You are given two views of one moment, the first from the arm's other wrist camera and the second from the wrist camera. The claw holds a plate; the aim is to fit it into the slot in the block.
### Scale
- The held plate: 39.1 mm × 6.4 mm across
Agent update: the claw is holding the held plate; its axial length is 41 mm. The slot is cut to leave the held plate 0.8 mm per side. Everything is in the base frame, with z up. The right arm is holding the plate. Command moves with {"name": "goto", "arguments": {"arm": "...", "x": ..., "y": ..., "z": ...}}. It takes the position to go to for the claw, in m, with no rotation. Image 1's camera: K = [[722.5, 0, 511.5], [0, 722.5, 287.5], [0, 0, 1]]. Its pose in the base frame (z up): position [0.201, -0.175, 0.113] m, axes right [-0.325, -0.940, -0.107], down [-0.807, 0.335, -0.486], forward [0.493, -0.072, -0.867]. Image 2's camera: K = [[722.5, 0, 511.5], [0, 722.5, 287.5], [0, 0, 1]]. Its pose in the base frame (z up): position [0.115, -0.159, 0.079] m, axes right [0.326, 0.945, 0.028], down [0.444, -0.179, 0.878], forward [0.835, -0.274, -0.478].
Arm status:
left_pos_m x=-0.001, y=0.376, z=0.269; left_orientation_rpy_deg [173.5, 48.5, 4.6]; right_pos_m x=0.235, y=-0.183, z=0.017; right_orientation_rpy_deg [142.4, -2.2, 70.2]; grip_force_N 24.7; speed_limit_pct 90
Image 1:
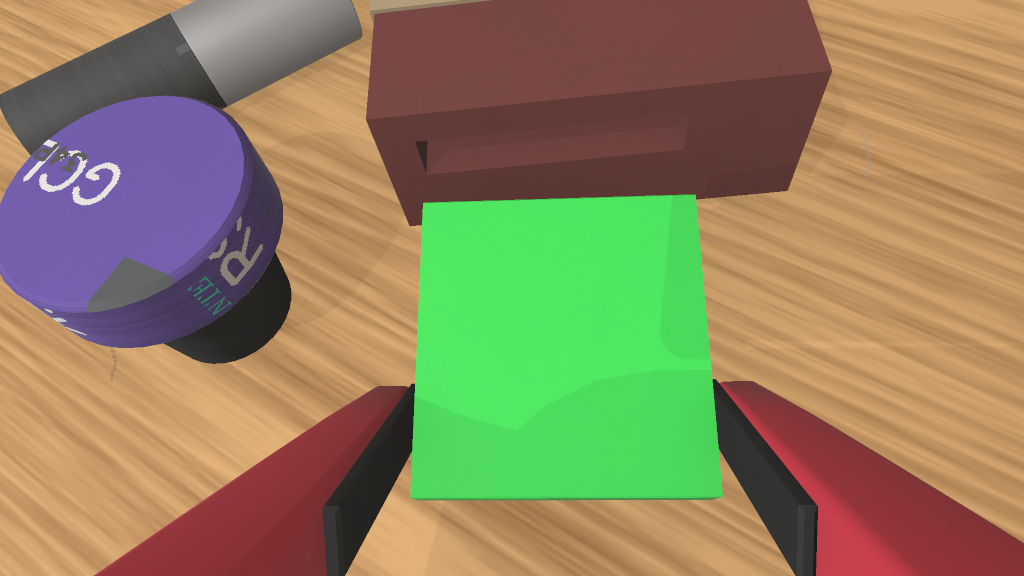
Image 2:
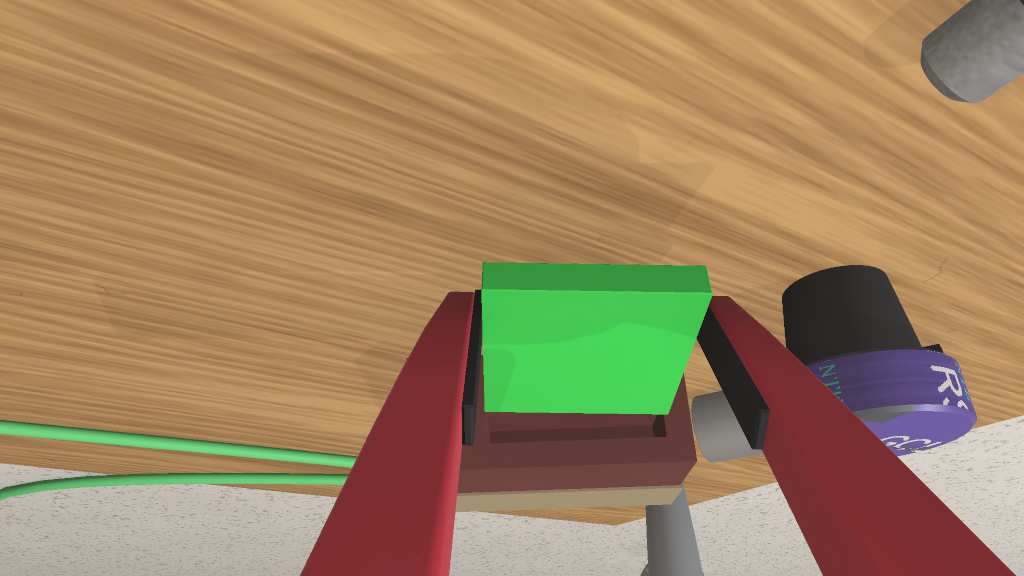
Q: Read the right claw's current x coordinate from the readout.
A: 0.235 m

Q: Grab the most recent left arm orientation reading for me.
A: [173.5, 48.5, 4.6]

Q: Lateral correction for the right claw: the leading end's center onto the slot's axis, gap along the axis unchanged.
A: {"name": "goto", "arguments": {"arm": "right", "x": 0.235, "y": -0.183, "z": 0.019}}
